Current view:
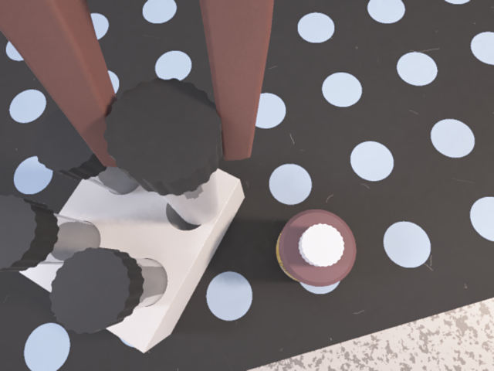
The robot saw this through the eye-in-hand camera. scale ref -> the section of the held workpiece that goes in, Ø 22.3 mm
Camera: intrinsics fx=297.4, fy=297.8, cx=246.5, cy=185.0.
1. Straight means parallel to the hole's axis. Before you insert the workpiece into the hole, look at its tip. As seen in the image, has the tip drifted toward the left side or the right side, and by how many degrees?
The left side, 6 degrees
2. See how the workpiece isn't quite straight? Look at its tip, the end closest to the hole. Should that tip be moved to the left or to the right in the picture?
Right
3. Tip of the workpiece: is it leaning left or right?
Left.
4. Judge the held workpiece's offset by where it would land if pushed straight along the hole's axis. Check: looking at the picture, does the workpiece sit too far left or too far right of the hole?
Too far right
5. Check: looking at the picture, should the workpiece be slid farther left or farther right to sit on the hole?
Farther left
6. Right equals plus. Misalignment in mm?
6.2 mm
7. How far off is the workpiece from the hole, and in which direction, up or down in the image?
2.4 mm up
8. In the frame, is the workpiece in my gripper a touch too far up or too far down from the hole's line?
up
